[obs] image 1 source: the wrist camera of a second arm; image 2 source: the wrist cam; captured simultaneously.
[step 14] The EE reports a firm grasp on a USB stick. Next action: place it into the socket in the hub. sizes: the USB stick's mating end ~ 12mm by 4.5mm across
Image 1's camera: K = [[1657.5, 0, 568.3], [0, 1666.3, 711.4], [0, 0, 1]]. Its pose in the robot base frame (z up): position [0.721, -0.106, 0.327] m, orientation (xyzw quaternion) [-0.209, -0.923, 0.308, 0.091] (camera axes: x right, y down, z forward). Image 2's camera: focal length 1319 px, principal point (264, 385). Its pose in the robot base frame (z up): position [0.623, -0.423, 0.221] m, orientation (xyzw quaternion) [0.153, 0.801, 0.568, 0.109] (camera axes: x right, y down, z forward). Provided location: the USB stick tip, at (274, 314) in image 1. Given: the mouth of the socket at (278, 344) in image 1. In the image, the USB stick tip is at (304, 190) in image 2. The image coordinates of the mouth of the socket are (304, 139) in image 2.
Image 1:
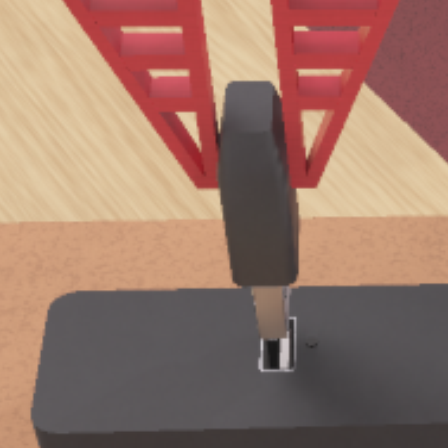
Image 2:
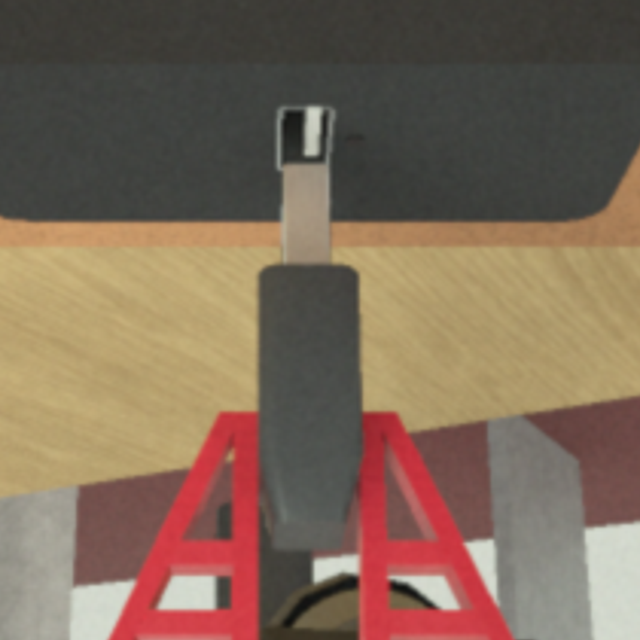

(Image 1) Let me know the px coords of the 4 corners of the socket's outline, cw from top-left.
(264, 318), (294, 318), (293, 369), (261, 370)
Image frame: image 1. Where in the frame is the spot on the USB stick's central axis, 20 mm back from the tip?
(261, 205)
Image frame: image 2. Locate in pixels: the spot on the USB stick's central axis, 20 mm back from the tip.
(306, 373)
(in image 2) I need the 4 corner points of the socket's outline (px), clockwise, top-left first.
(281, 108), (330, 108), (325, 168), (279, 168)
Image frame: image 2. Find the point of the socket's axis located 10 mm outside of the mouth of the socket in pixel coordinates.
(305, 226)
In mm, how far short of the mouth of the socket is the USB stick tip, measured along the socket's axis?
5.9 mm
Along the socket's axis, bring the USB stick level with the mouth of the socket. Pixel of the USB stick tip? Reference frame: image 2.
(304, 140)
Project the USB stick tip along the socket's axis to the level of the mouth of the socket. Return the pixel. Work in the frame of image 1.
(278, 344)
